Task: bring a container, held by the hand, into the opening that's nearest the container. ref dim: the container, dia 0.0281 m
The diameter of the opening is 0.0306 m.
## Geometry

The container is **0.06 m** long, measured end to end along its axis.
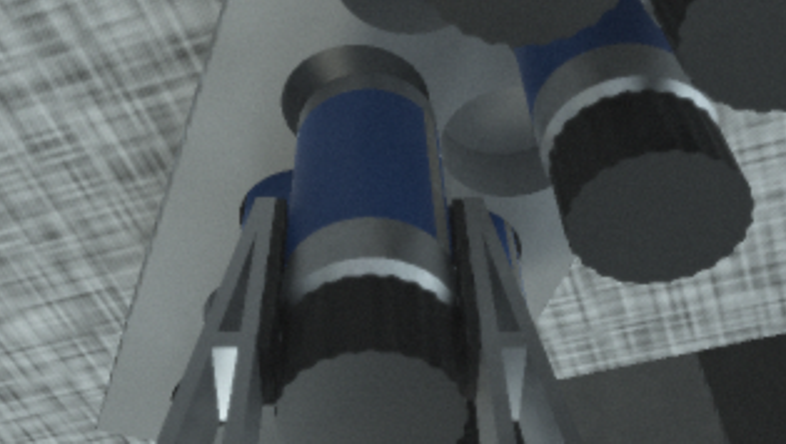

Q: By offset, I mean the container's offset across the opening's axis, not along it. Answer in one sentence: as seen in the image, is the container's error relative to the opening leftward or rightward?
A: Its error is rightward.

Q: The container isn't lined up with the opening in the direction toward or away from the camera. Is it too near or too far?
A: Too far

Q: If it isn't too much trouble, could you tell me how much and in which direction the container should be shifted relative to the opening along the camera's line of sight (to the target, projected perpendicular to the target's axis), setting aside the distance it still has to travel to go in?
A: 3.2 mm toward the camera

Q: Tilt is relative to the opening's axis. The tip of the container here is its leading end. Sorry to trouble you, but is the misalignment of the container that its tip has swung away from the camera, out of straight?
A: Yes

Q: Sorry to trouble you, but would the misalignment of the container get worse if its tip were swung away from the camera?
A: Yes

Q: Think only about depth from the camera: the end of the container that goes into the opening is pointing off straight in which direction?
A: Away from the camera
